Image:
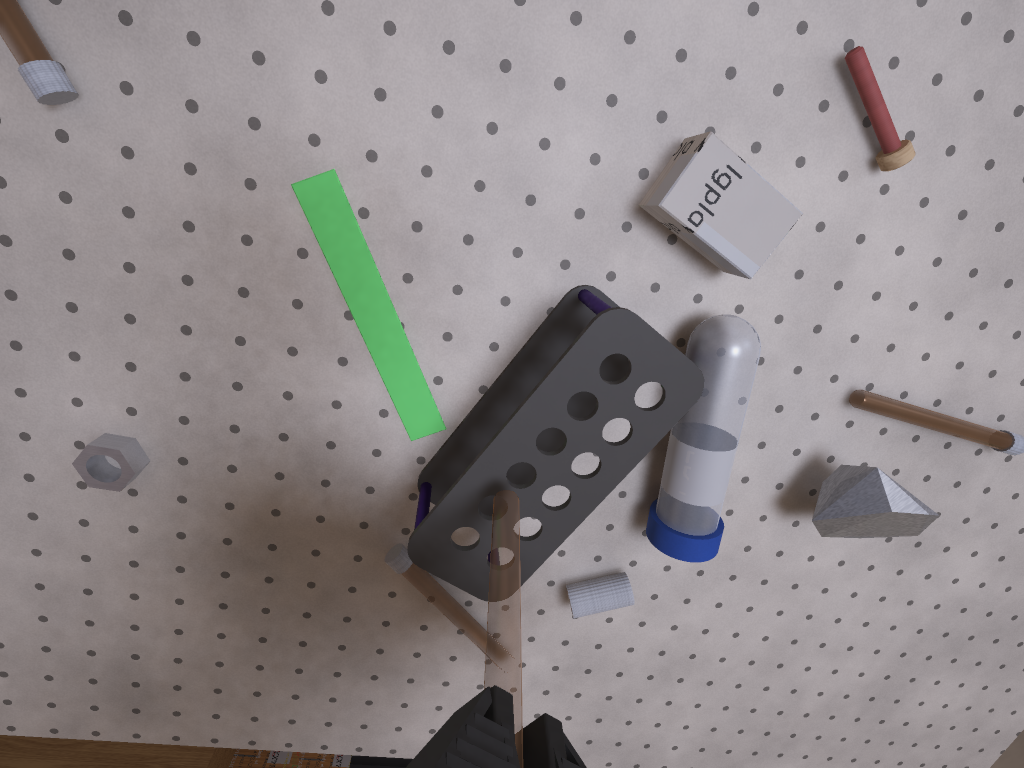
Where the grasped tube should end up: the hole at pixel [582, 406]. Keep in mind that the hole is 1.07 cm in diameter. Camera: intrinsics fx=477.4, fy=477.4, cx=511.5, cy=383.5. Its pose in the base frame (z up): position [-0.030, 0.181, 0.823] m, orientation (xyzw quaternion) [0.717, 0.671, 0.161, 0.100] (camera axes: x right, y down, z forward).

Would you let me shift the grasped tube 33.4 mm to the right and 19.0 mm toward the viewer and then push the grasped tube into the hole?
No. Tilt the grasped tube's tail end 8° to the right and 7° toward the viewer, pivoting on its tip. Then make that move, and push it straight in.

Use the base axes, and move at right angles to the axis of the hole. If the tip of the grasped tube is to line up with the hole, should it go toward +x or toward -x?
-x

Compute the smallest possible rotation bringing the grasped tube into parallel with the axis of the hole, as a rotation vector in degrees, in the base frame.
[-6, -9, 0]

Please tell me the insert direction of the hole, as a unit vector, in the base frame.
[0.00, 0.00, -1.00]

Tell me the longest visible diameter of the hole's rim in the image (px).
32 px

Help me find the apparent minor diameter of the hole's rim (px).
28 px

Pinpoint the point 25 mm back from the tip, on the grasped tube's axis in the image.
[505, 560]

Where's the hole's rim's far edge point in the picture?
[586, 420]

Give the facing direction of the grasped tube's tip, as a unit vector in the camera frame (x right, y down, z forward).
[0.00, -0.50, 0.87]

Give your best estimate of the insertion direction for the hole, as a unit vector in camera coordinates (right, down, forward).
[-0.10, -0.36, 0.93]

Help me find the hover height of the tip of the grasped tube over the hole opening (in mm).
9.1 mm

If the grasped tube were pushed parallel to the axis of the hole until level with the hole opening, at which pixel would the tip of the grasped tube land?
[504, 483]

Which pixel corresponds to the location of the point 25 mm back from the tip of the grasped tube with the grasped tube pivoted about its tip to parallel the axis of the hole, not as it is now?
[514, 550]

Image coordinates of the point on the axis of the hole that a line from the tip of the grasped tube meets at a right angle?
[589, 418]

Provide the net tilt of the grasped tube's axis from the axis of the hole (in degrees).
10°
